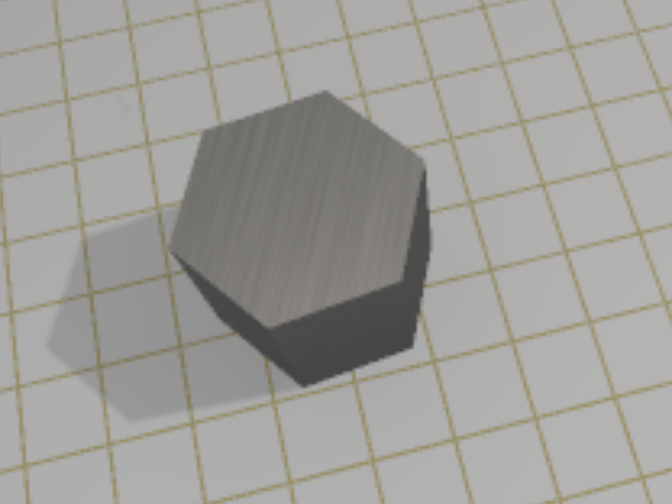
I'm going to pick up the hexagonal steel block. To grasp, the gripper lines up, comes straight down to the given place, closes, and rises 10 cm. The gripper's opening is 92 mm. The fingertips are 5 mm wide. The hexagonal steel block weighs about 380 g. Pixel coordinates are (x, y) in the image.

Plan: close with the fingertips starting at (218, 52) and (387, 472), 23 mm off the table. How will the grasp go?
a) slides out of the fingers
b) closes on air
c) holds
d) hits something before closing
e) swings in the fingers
c
